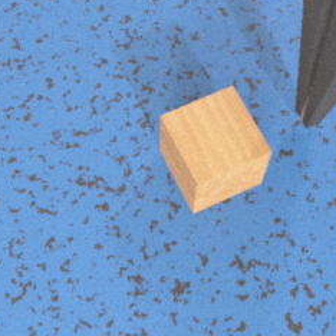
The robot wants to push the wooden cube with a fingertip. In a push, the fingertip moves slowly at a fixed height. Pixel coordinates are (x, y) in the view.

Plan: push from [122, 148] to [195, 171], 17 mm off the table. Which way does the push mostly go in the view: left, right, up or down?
right

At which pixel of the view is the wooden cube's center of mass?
[212, 150]

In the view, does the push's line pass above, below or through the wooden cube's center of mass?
Below it

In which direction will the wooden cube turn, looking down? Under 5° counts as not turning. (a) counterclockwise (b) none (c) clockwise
a
